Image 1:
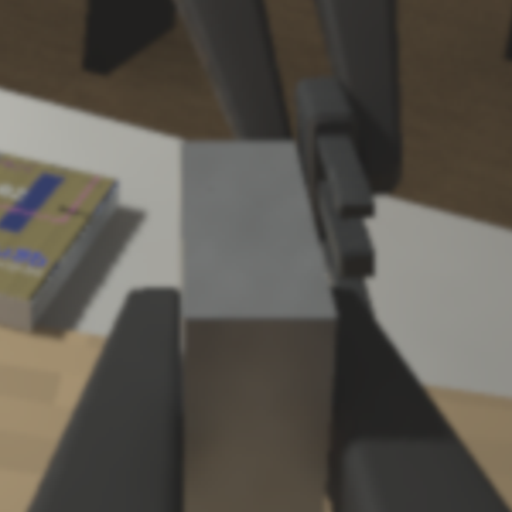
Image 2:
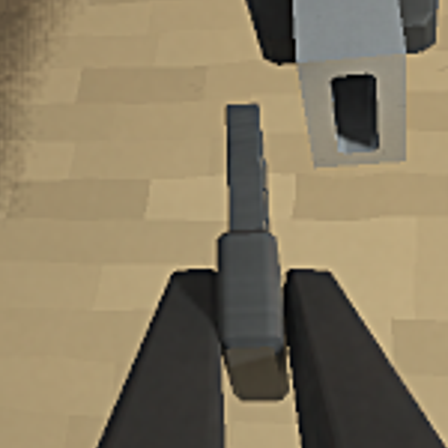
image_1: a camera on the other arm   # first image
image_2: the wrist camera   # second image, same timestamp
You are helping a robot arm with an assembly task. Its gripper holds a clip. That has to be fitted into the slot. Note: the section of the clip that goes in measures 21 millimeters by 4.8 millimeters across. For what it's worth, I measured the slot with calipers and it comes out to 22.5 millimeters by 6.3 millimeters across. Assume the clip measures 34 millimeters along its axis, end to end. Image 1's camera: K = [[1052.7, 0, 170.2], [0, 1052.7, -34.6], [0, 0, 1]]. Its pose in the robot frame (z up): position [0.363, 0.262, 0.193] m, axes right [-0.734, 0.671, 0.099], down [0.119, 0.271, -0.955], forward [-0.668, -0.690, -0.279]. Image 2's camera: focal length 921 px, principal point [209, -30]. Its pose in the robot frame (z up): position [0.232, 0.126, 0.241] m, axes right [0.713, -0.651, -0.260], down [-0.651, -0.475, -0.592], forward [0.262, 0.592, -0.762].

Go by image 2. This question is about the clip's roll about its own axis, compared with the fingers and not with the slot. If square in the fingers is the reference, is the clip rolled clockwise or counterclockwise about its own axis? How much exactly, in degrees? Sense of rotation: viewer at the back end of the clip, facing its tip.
Counterclockwise, 7 degrees
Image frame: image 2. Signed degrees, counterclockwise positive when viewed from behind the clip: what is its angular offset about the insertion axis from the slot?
-3
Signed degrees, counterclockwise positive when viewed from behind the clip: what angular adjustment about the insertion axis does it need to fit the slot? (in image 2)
+3
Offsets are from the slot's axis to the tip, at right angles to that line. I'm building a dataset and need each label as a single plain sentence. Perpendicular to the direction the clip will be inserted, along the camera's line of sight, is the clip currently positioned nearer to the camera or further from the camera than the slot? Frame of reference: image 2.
It is positioned further from the camera.
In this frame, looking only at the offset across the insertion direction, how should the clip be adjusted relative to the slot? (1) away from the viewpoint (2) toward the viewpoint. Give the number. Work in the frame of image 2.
2
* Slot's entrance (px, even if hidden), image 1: [234, 247]
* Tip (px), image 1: [357, 266]
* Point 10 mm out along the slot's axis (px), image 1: [230, 207]
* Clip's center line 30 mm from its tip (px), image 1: [323, 157]
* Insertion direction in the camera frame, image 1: [0.00, 0.30, -0.95]
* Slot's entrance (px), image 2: [355, 116]
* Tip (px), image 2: [247, 137]
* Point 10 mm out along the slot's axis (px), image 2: [362, 179]
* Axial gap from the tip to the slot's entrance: 0.3 mm
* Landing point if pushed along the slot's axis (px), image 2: [247, 135]
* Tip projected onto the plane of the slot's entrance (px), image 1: [358, 268]
